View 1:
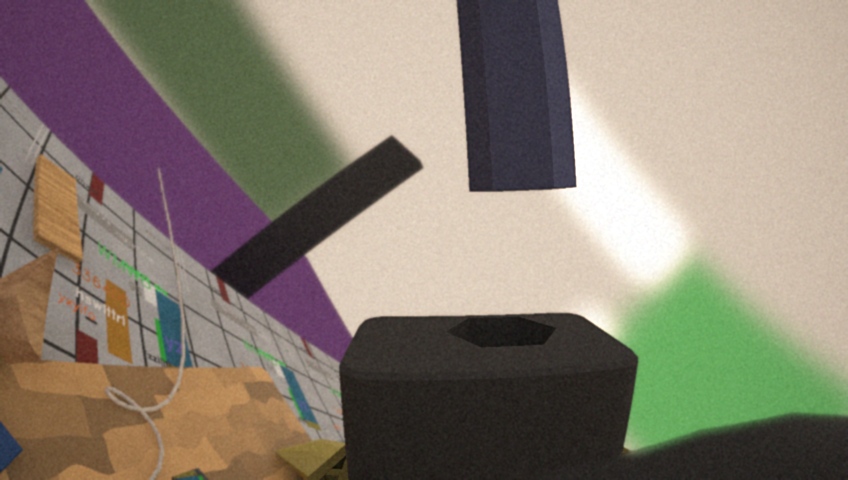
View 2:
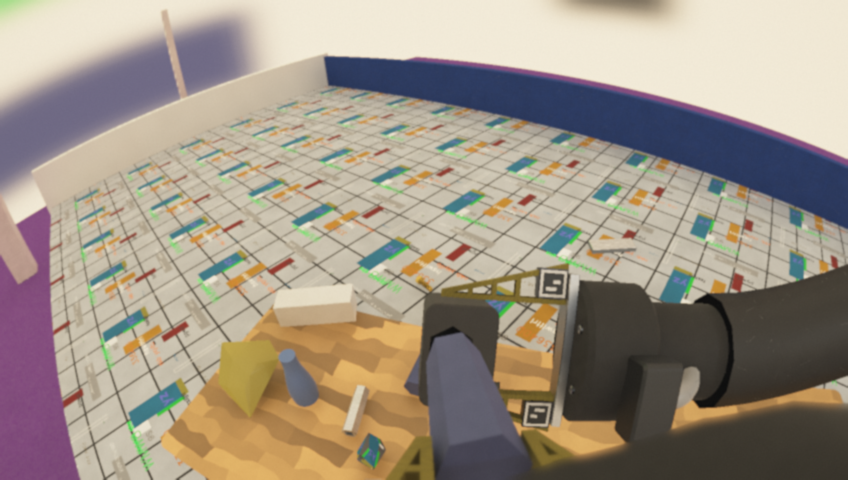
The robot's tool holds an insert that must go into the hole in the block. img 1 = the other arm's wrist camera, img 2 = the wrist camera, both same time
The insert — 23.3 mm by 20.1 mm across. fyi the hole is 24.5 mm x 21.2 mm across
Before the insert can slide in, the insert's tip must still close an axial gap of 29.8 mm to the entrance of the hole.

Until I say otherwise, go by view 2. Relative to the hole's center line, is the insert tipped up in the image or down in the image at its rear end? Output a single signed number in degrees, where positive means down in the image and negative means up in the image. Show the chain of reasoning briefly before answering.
Leading end at (453, 357)
50 mm back along its center line: (465, 405)
If it were straight, that would be at (465, 399)
The difference has a component of 6.5 px down in the image
At about 2.92 px/mm, that's 6.5 / 2.92 = 2.2 mm
Its rear end leans asin(2.2 / 50) = 3° that way, so its leading end points up in the image
Final answer: 3

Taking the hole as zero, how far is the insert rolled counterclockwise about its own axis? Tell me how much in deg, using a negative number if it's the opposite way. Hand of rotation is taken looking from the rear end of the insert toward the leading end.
-14

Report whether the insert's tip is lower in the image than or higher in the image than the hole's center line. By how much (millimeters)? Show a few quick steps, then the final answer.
Leading end at (453, 357), hole at (450, 349)
Gap along the axis ≈ 29.8 mm
Pushed straight in, it lands at (448, 341)
Its miss has a component of 8.7 px up in the image
Scale that way ≈ 1.94 px/mm
Offset = 8.7 / 1.94 = 4.5 mm
Final answer: Higher, 4.5 mm

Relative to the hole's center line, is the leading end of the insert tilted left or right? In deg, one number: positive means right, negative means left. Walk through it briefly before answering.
Leading end at (453, 357)
50 mm back along its center line: (465, 405)
If it were straight, that would be at (465, 399)
The difference has a component of 0.1 px left
At about 3.2 px/mm, that's 0.1 / 3.2 = 0.0 mm
Its rear end leans asin(0.0 / 50) = 0° that way
Final answer: 0

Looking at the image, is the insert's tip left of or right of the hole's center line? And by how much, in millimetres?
Left, 1.4 mm

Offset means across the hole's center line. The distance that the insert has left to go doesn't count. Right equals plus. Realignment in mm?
1.4 mm

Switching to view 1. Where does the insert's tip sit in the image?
(523, 189)

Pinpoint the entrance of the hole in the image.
(502, 330)

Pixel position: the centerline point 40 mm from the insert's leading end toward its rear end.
(508, 14)

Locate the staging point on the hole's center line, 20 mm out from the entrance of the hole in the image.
(504, 236)

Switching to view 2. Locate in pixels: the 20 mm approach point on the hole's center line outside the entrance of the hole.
(454, 360)

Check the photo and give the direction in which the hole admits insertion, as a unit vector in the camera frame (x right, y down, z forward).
[-0.01, 0.01, 1.00]

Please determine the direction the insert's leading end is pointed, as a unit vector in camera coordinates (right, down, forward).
[-0.01, -0.03, 1.00]

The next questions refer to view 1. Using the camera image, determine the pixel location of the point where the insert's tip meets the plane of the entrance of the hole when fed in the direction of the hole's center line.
(520, 327)

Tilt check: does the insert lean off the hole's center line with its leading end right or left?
Right
